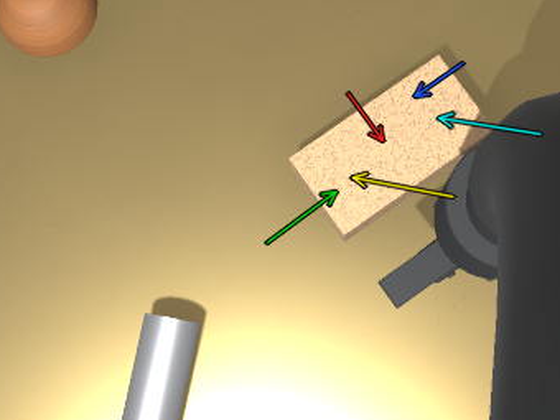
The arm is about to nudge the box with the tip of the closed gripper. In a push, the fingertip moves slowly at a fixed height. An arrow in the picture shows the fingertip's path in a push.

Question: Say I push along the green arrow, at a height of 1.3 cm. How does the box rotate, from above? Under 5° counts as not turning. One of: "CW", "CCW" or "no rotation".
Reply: no rotation
